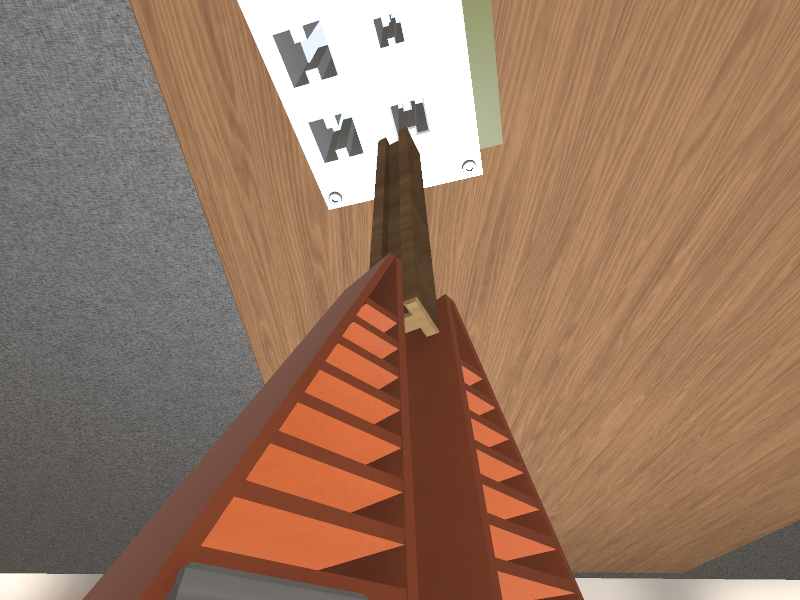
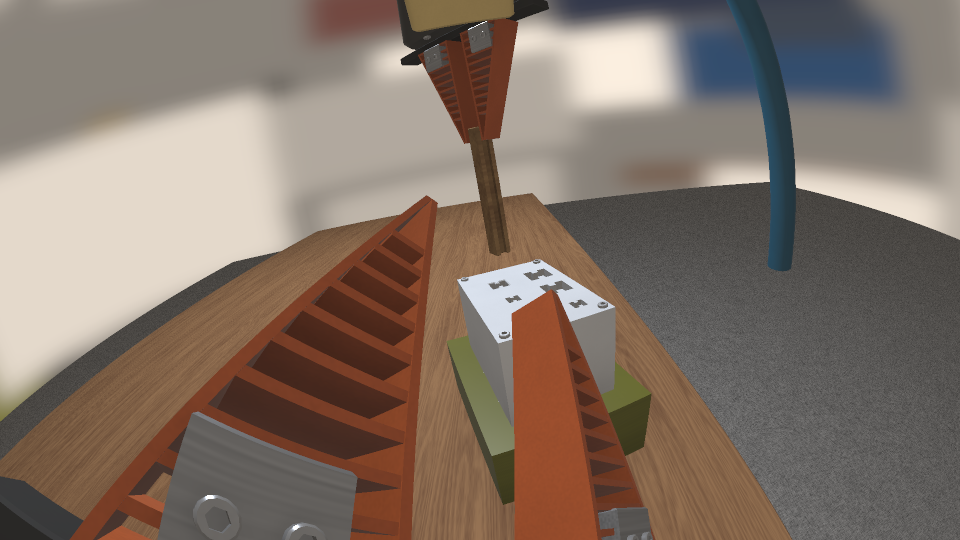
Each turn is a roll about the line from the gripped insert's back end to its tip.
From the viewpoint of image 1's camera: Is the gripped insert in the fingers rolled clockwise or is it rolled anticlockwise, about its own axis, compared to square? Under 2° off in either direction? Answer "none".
Clockwise
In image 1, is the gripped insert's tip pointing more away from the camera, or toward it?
Away
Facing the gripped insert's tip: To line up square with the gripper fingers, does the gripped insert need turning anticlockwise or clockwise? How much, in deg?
Clockwise, 19°
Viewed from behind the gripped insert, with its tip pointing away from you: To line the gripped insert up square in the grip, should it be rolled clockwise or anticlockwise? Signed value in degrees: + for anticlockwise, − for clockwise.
19
